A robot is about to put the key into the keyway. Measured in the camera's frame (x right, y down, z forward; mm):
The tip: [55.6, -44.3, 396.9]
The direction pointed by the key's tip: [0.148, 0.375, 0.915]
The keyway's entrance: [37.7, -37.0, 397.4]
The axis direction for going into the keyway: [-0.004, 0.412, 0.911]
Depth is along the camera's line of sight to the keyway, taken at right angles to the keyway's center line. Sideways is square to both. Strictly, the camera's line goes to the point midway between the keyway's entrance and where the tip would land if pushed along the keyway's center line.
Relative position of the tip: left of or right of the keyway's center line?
Right
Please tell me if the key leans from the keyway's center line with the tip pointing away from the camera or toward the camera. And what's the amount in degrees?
4° away
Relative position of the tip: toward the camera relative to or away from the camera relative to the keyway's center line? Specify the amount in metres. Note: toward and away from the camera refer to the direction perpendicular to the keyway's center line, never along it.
0.010 m away
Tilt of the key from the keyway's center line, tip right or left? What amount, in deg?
8° right
